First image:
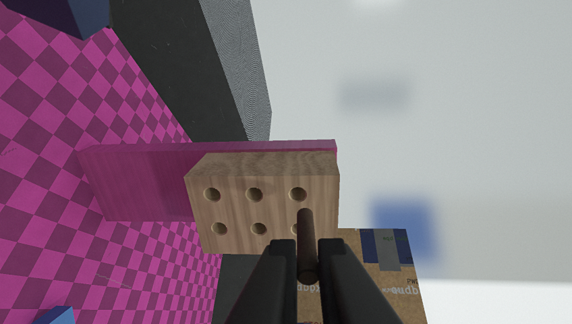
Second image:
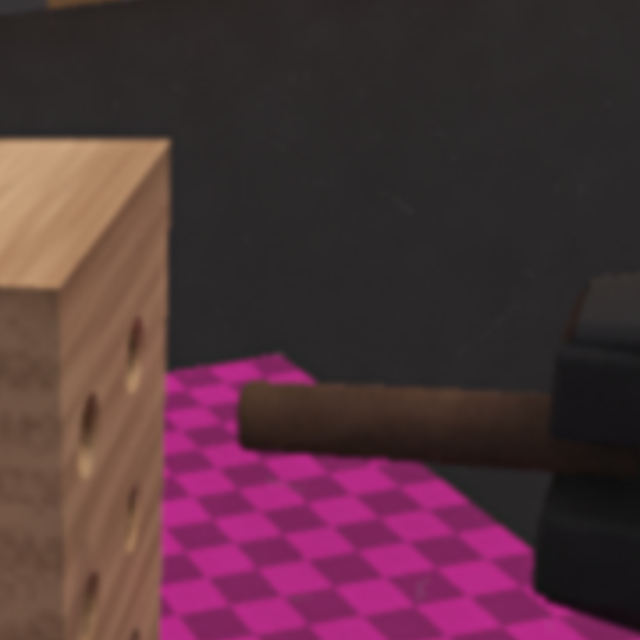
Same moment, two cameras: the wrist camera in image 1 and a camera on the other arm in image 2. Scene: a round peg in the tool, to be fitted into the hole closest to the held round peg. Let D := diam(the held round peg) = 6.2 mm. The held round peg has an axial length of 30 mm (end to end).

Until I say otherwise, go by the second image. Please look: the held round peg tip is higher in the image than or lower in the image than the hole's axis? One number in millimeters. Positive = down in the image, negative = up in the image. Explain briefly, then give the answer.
Leading end at [241, 415], hole at [88, 436]
Gap along the axis ≈ 13.3 mm
Pushed straight in, it lands at [89, 402]
Its miss has a component of 33.4 px up in the image
Scale that way ≈ 10.97 px/mm
Offset = 33.4 / 10.97 = 3.0 mm
=> -3.0
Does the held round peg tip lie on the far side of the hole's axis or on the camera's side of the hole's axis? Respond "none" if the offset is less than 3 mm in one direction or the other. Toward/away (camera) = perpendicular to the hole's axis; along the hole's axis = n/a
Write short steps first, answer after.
The second image: leading end at [241, 415], hole at [88, 436]
The first image: leading end at [304, 213], hole at [297, 194]
Let g be the gap along the axis, d the offset away from the second image's camera, and s the offset downward in the second image
s ≈ -3.0 mm
In the second image it looks 12.7 mm out along the axis: 0.98 g + 0.22 d = 12.7
In the first image it looks 7.0 mm out along the axis: 0.54 g + 0.79 d - 0.3 s = 7.0
Solving: g = 13.3 mm, d = -1.3 mm
=> none
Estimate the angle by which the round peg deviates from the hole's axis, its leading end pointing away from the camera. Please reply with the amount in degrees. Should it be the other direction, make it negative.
2
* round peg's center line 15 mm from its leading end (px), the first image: [306, 241]
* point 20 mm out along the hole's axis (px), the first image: [295, 224]
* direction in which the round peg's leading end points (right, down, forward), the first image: [0.03, -0.39, 0.92]
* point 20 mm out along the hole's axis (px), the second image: [321, 458]
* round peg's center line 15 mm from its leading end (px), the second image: [431, 426]
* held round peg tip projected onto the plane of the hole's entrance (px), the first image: [305, 194]
